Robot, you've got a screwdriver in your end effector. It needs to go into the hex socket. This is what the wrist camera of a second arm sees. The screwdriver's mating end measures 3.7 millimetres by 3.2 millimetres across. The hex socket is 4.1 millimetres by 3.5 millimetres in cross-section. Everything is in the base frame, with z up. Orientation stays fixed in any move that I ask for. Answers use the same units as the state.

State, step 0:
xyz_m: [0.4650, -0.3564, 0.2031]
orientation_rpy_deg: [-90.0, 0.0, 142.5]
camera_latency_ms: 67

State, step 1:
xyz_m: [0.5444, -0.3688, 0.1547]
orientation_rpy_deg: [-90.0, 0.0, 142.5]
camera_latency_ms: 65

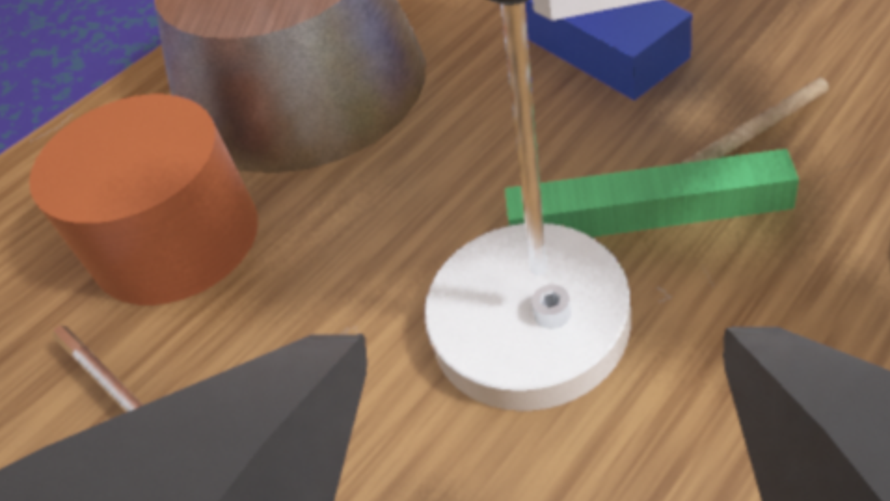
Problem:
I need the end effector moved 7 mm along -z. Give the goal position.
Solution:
[0.5444, -0.3688, 0.1477]
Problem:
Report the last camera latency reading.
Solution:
65 ms
